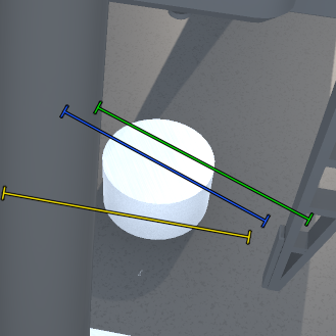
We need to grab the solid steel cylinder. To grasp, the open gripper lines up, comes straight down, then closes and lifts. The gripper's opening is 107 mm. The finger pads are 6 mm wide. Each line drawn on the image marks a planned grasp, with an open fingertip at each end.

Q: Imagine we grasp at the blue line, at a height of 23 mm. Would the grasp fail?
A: No.
